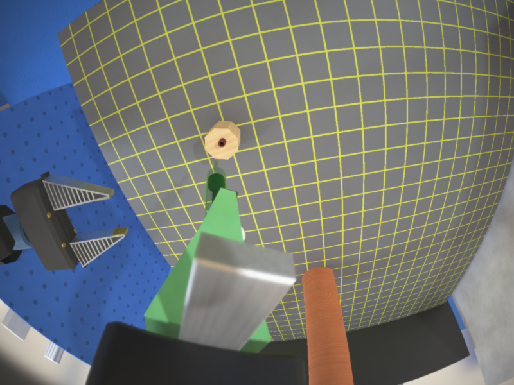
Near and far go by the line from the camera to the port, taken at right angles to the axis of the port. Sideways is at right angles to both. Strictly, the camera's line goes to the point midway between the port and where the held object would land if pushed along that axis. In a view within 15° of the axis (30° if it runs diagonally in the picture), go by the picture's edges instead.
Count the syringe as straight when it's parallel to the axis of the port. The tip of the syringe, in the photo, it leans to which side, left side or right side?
left
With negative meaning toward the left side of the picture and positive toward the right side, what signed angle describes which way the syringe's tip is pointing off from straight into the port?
-9°
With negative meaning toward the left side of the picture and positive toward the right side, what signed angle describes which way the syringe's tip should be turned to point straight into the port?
+9°
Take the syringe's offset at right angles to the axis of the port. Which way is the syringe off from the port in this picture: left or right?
right
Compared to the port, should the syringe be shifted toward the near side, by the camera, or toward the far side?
Toward the near side, 4.9 mm.
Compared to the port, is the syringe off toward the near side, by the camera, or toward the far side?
Toward the far side, 4.9 mm.
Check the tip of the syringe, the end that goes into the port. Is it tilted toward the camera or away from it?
Away from it
